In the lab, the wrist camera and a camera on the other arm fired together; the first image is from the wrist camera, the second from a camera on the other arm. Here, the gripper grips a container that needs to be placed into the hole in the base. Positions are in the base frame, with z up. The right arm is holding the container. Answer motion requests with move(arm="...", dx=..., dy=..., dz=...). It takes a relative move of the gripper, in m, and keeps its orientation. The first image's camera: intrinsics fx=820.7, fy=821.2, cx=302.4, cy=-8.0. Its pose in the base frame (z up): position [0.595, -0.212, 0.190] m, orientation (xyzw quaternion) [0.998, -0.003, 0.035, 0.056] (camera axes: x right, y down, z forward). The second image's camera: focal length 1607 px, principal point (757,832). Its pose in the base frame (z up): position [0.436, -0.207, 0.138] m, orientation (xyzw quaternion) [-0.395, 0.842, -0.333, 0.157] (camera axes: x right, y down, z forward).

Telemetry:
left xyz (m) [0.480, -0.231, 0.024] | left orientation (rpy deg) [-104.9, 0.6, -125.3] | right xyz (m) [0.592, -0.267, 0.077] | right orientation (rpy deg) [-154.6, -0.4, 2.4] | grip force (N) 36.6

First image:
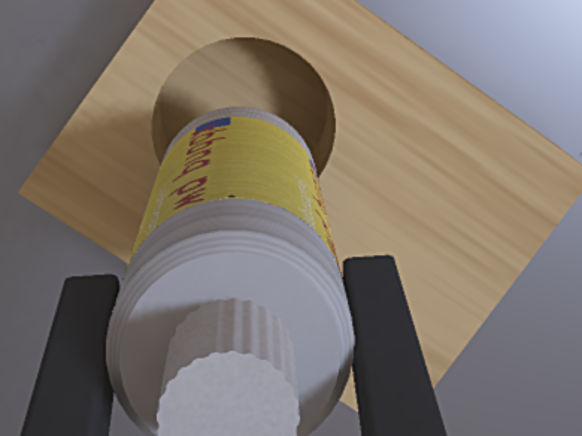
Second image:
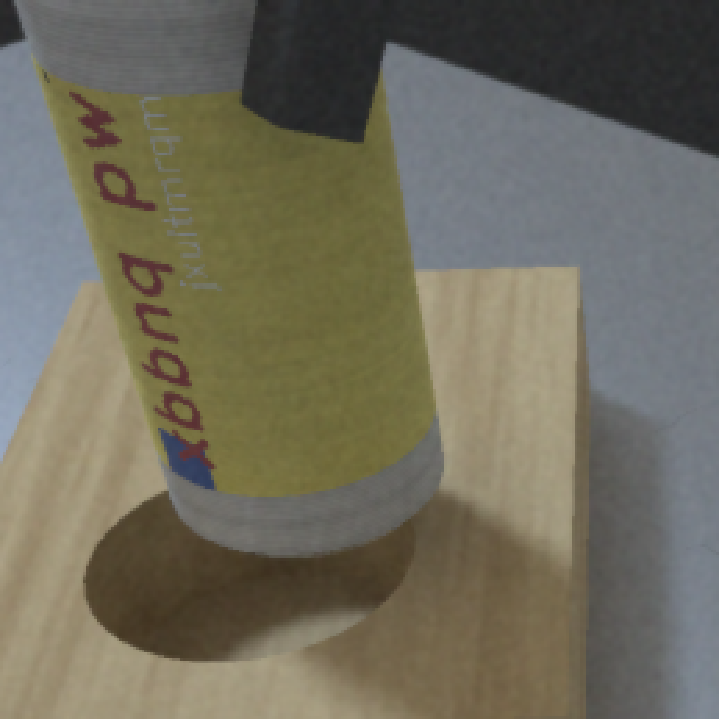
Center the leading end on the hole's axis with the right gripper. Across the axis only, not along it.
move(arm="right", dx=0.001, dy=0.009, dz=0.000)
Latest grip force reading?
36.6 N
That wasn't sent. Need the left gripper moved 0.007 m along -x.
move(arm="left", dx=-0.007, dy=0.000, dz=0.000)
